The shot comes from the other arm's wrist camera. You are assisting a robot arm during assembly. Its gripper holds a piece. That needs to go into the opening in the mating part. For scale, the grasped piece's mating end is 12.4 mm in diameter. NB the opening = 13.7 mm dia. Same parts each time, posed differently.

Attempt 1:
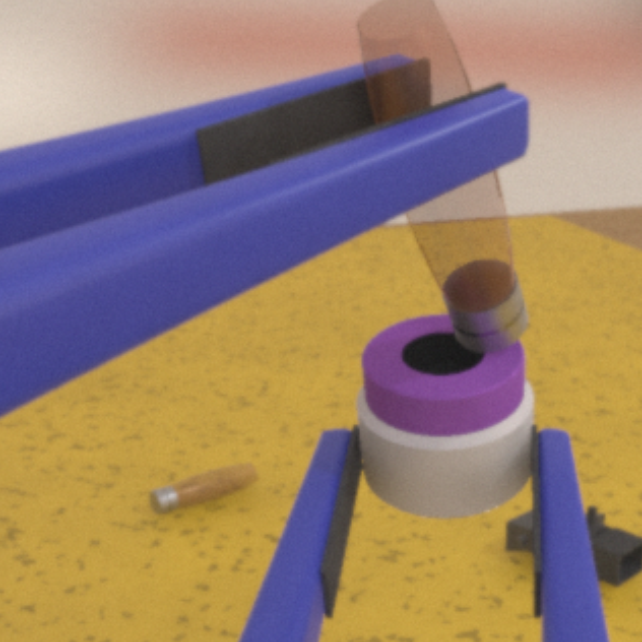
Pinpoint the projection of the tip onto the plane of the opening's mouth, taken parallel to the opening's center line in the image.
(492, 337)

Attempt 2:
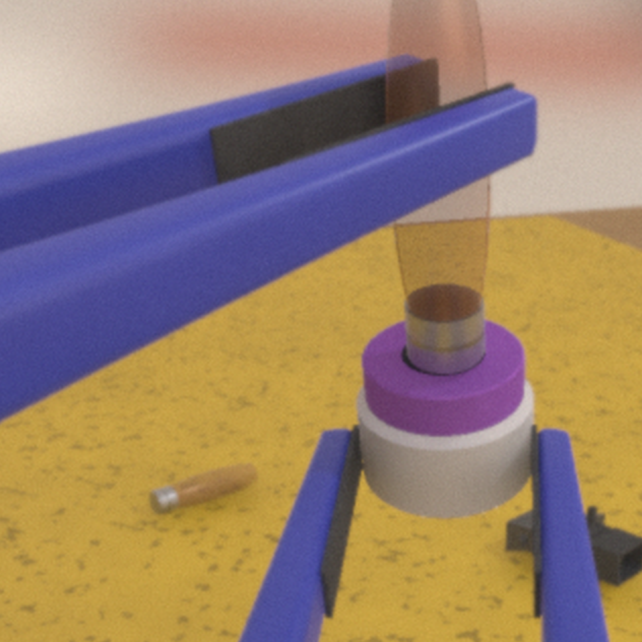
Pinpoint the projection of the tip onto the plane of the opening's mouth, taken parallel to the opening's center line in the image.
(446, 361)

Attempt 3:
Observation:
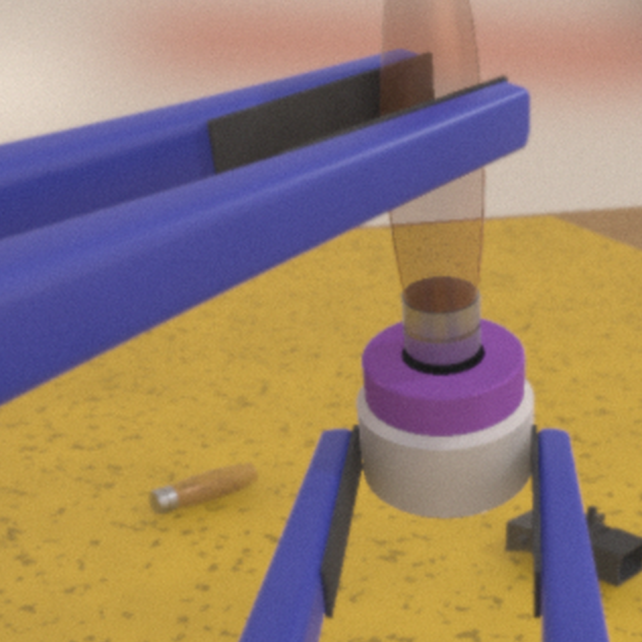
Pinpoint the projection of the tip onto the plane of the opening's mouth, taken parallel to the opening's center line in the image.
(443, 353)

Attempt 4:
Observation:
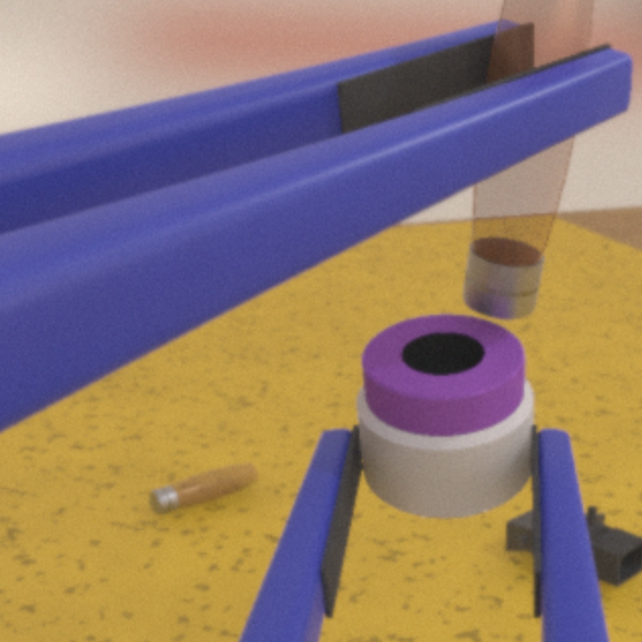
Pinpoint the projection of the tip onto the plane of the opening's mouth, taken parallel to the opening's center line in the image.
(498, 324)

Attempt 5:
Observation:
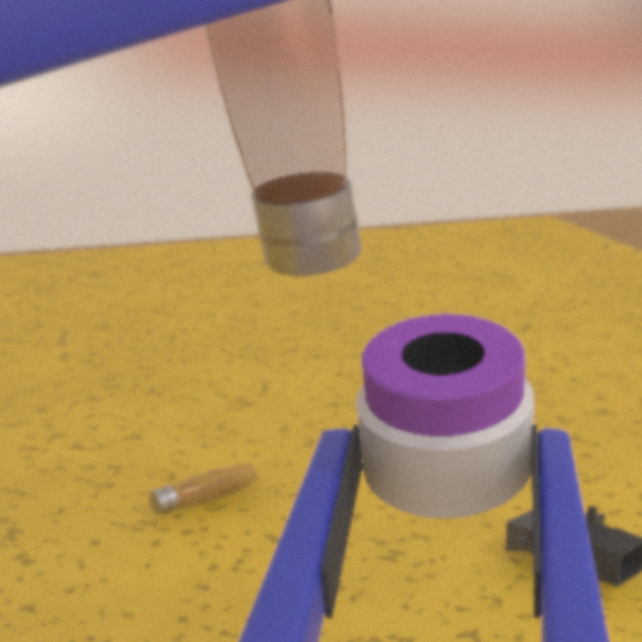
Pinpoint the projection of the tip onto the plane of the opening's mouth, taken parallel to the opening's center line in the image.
(336, 448)

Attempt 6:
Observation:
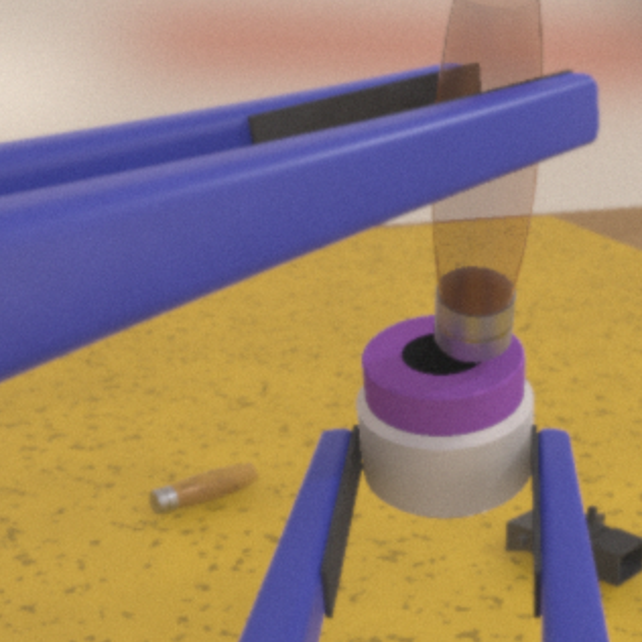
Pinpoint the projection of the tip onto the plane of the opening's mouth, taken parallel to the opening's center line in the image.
(473, 358)

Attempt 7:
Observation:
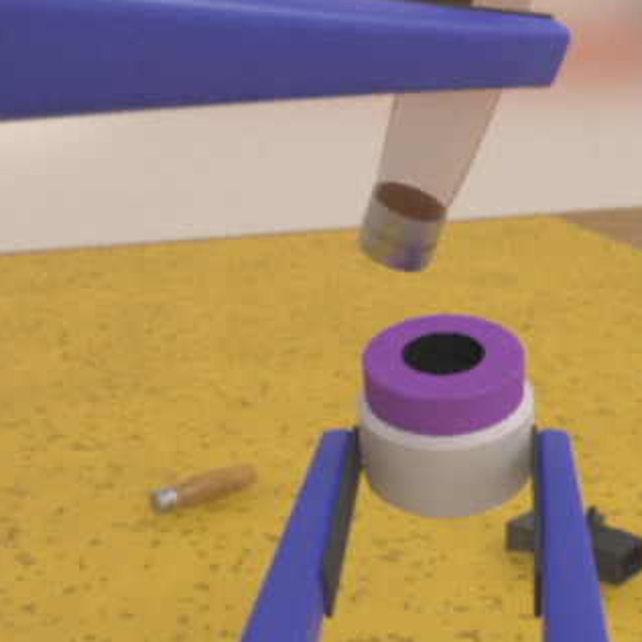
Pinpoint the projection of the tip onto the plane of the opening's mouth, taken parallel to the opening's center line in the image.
(398, 324)

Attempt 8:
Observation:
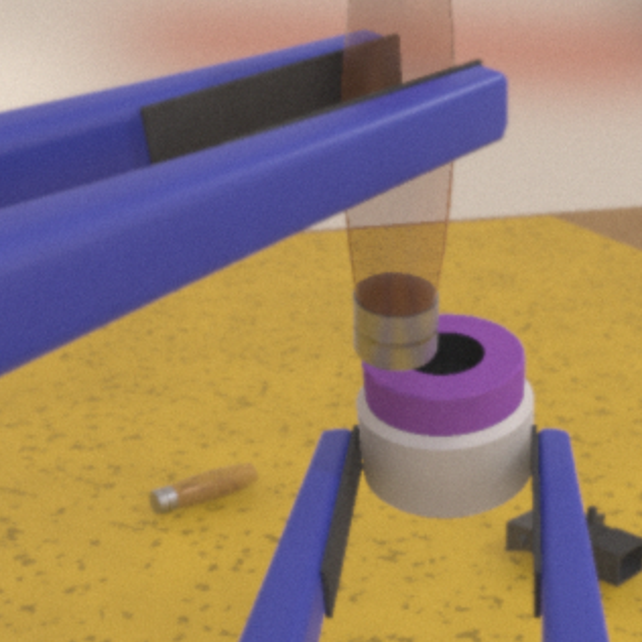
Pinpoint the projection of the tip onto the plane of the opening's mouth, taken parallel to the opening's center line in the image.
(399, 397)
